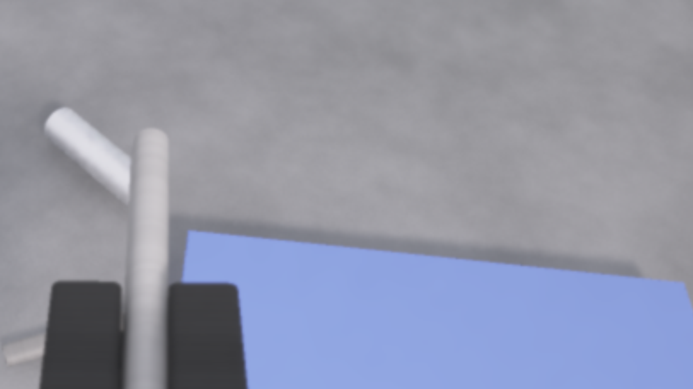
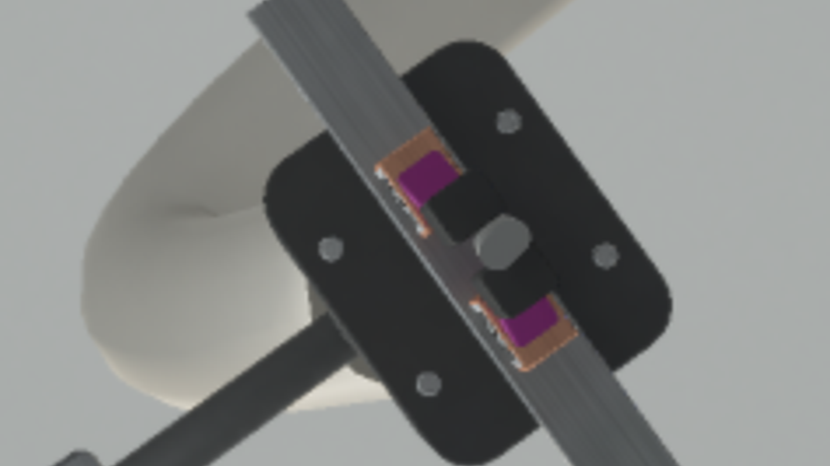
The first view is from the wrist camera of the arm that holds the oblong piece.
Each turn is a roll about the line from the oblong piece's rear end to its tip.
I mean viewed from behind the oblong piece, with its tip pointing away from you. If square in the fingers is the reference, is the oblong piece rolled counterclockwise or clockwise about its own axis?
Clockwise
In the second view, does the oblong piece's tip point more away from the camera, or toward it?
Toward
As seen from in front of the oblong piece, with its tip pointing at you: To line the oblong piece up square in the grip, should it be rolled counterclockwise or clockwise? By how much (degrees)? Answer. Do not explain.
Clockwise, 10.3°
